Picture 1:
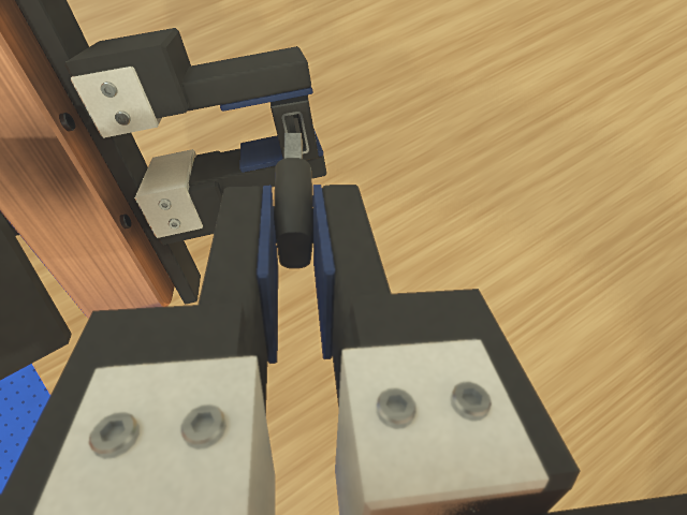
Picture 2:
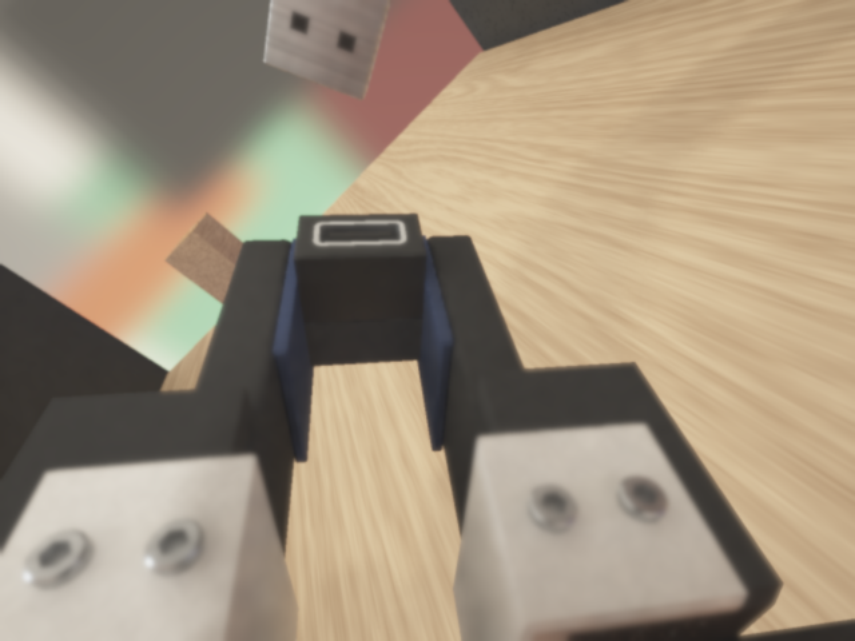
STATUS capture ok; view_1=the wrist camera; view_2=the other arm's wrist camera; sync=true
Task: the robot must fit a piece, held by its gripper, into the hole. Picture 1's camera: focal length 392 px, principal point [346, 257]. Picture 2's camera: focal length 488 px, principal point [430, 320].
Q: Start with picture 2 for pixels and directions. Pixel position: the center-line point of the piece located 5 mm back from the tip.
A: [326, 33]
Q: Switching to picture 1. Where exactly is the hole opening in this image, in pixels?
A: [295, 134]
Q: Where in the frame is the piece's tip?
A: [293, 150]
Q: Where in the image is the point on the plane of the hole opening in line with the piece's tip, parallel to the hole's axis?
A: [292, 121]
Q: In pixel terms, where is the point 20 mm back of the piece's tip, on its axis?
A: [294, 205]
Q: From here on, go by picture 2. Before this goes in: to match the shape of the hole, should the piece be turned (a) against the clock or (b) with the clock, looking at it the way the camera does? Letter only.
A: a
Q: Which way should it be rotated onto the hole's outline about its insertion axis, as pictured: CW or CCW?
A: CCW
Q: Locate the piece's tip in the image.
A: [317, 76]
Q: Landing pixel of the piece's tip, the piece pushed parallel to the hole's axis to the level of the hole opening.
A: [332, 234]
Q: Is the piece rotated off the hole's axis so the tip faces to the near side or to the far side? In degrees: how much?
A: 5° to the far side
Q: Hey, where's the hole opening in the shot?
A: [360, 232]
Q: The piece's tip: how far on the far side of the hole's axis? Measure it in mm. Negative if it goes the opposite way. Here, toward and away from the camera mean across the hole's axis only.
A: 0
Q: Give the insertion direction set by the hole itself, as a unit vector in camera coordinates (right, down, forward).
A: [-0.06, 0.73, 0.68]
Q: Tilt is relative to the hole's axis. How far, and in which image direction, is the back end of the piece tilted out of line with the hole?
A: 16° to the right
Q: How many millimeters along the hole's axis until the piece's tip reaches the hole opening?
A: 23 mm
